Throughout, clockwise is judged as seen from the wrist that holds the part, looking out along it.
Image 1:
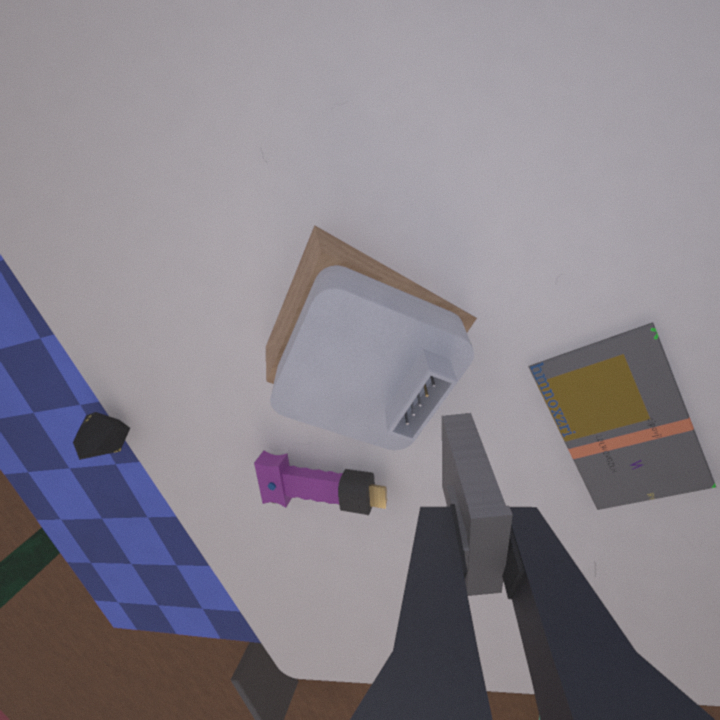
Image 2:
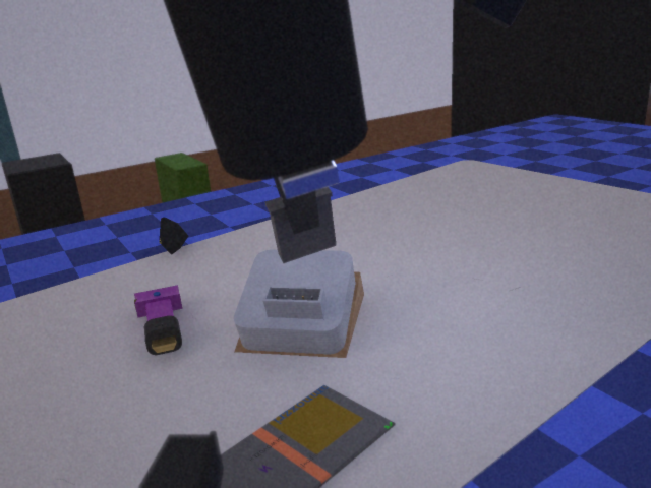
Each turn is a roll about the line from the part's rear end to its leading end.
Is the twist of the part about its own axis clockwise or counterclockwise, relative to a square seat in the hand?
counterclockwise

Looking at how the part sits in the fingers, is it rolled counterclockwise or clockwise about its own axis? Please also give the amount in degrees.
counterclockwise, 6 degrees
